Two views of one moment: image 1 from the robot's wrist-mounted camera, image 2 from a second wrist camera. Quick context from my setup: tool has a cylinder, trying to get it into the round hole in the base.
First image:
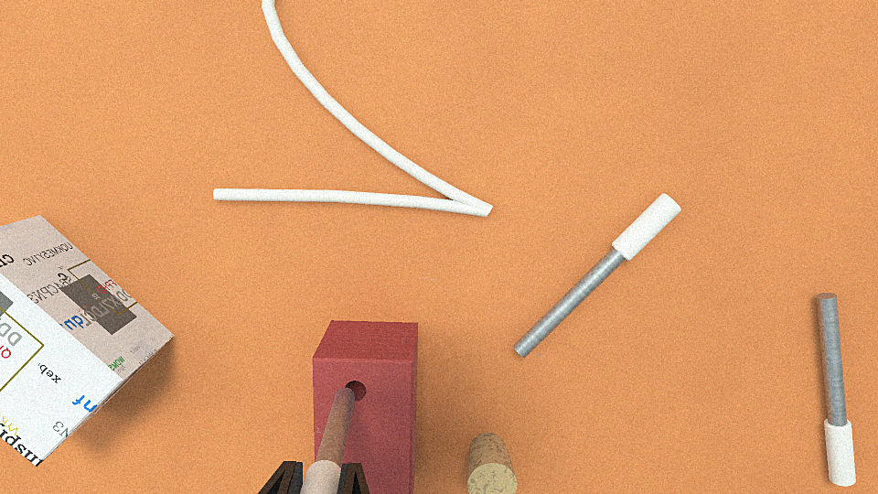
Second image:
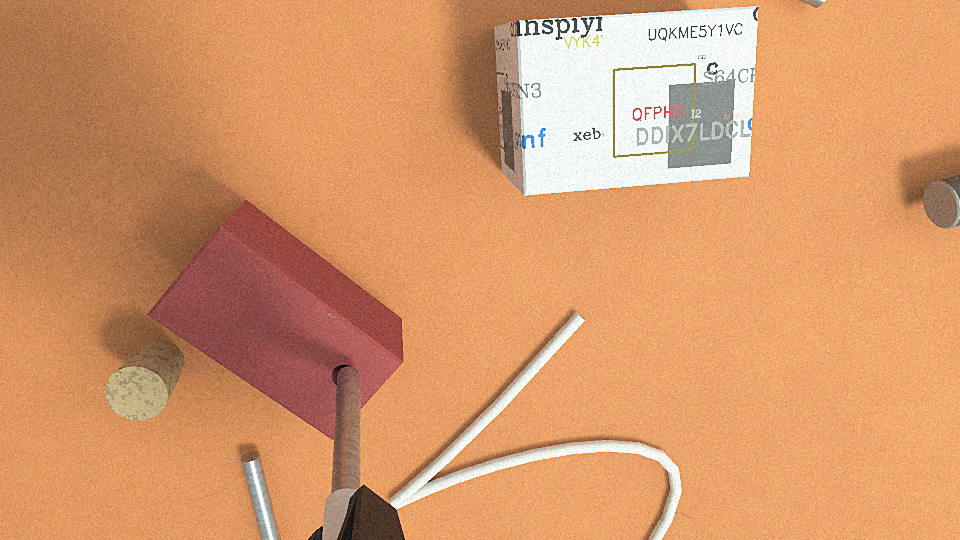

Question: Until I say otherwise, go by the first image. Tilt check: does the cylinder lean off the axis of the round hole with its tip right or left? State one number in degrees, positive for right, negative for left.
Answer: -1
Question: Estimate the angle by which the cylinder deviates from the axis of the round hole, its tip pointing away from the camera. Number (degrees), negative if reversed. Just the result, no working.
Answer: 6
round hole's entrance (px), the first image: [355, 391]
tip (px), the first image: [345, 397]
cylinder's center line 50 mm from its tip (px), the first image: [323, 480]
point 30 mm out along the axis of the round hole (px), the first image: [339, 443]
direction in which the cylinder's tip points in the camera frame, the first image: [-0.05, -0.13, 0.99]
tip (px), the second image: [348, 376]
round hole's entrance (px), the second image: [344, 375]
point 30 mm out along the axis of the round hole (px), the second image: [335, 433]
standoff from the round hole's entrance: 4.2 mm
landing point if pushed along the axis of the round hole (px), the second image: [349, 369]
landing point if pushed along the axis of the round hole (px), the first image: [347, 390]
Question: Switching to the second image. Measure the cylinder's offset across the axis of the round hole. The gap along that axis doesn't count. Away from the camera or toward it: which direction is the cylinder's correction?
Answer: Away from the camera.
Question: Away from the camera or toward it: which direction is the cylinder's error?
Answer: Toward the camera.
